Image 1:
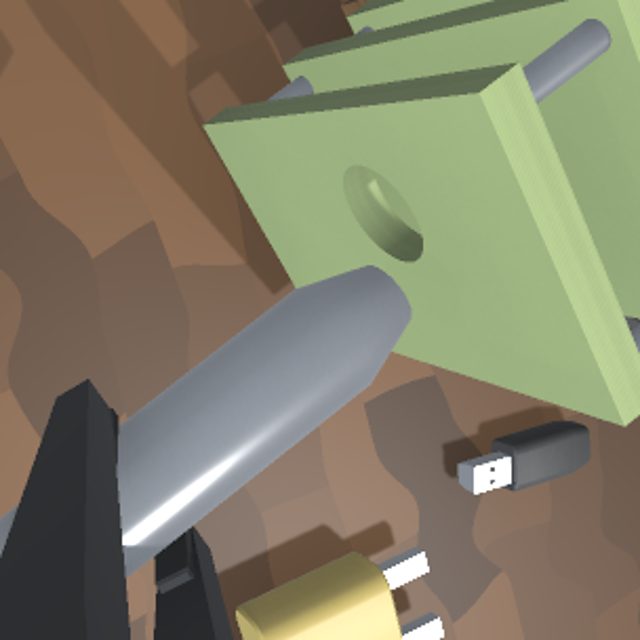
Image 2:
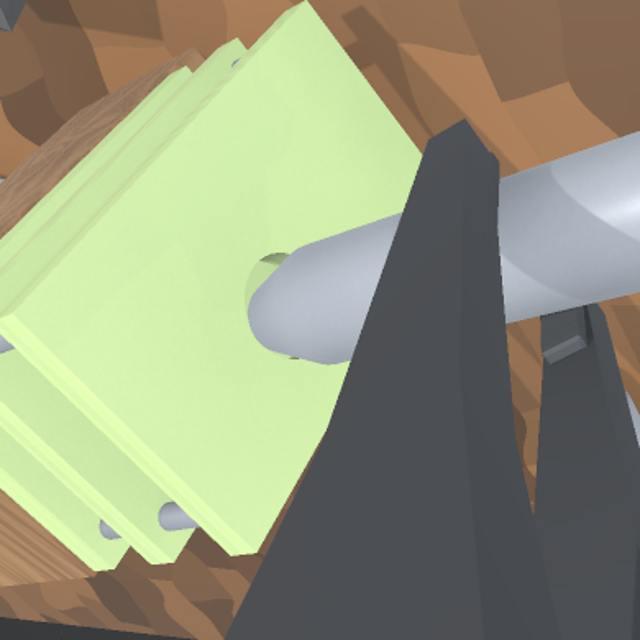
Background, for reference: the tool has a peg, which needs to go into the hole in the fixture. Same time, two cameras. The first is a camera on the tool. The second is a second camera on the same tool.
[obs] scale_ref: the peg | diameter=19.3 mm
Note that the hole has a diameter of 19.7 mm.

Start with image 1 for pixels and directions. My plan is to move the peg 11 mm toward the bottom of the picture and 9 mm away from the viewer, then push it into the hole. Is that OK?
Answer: No. That move goes the wrong way. Shift the peg 11 mm toward the top of the picture and 9 mm away from the viewer. Then push it straight in.
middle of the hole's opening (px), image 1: (382, 214)
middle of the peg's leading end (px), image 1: (386, 294)
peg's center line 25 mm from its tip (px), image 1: (265, 389)
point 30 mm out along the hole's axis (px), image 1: (244, 320)
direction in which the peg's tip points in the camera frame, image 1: [0.79, -0.61, 0.08]
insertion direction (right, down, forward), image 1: [0.79, -0.61, 0.06]
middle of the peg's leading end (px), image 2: (275, 317)
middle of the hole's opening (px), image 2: (288, 305)
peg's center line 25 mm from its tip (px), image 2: (384, 286)
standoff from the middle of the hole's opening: 12 mm
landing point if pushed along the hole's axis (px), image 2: (230, 331)
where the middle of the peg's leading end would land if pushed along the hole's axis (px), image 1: (442, 251)

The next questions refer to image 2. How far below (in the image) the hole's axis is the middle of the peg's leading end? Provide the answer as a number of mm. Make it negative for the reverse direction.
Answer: 1
